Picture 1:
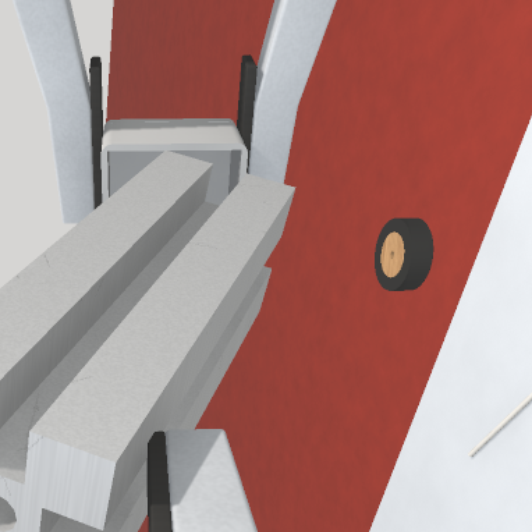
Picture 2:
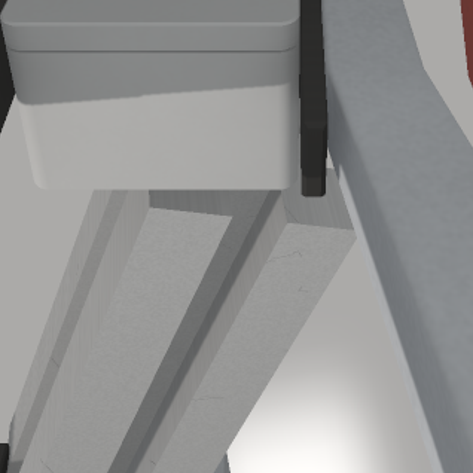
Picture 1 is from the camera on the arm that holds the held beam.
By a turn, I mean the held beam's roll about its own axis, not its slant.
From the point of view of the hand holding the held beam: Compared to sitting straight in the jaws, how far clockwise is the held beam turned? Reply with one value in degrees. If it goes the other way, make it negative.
10
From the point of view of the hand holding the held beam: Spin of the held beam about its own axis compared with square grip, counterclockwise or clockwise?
Clockwise
